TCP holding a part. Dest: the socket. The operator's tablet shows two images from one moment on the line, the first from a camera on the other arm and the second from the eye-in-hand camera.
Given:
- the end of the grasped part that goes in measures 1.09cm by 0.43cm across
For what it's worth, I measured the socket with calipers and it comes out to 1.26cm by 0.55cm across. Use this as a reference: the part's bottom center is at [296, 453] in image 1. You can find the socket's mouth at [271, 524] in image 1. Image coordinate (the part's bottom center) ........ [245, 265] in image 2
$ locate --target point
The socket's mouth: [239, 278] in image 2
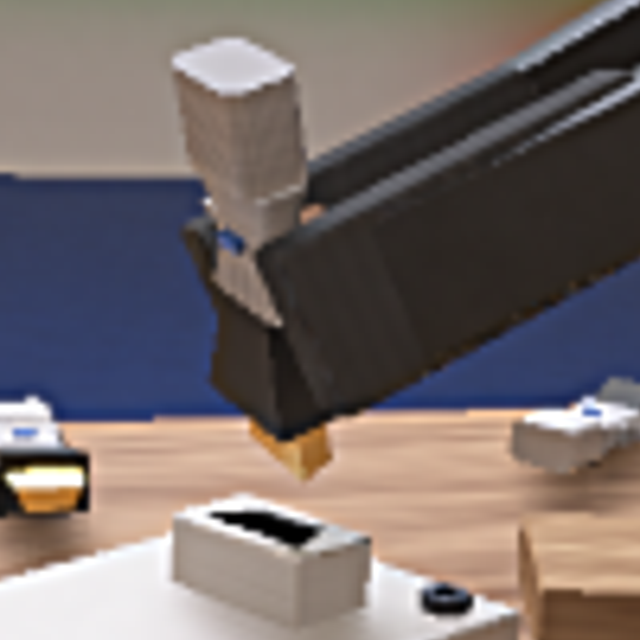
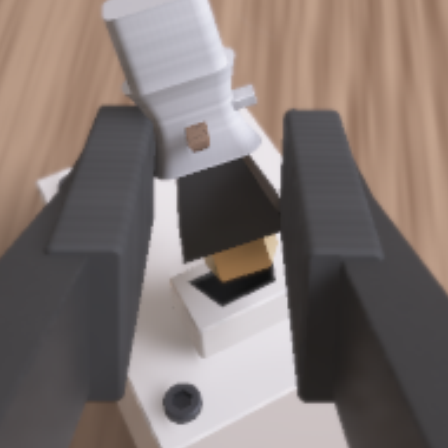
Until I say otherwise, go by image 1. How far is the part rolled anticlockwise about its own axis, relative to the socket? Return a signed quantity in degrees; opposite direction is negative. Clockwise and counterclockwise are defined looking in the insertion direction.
-16

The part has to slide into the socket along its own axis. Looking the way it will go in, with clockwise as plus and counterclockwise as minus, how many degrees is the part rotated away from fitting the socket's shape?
+16°

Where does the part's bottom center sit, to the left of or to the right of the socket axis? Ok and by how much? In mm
2.2 mm right

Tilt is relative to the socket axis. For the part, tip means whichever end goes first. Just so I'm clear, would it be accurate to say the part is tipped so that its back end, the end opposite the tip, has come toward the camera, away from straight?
Yes

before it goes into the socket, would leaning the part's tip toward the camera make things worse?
no

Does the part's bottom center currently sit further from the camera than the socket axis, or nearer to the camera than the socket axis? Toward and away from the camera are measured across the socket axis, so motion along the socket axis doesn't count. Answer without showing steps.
Further

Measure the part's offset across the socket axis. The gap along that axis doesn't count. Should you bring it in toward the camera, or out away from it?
In toward the camera
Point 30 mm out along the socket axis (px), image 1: [285, 234]
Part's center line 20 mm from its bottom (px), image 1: [267, 283]
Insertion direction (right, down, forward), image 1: [-0.05, 0.99, 0.12]
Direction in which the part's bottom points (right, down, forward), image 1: [0.12, 0.90, 0.41]
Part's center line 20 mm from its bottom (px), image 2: [205, 150]
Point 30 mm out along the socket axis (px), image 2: [226, 142]
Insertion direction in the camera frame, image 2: [0.03, 0.76, 0.65]
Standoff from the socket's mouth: 6.9 mm
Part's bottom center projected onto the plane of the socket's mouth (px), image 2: [247, 293]
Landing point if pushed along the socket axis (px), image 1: [292, 519]

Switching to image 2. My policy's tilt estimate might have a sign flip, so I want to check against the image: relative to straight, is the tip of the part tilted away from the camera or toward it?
The tip is tilted toward the camera.
